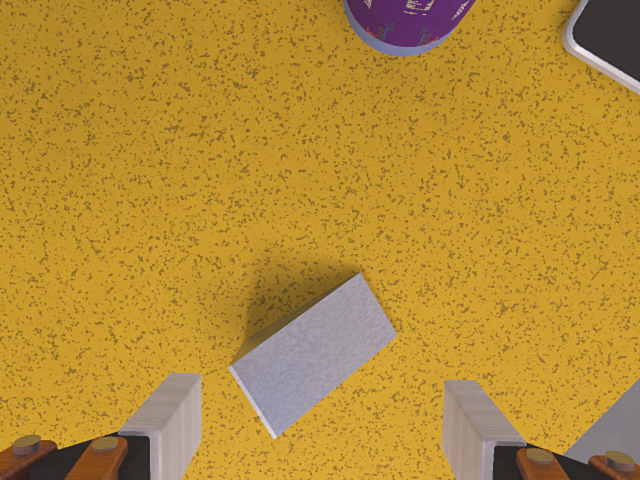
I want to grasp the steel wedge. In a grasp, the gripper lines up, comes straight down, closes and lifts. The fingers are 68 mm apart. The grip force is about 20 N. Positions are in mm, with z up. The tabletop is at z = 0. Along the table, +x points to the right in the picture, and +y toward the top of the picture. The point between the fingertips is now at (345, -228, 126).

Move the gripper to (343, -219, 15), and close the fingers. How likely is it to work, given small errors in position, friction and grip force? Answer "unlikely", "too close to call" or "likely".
unlikely

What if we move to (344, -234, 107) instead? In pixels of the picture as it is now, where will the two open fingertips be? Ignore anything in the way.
(215, 399) and (424, 405)

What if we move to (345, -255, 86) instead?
(233, 426) and (413, 431)

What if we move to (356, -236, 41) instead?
(274, 341) and (417, 345)

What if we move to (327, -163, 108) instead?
(153, 179) and (372, 183)
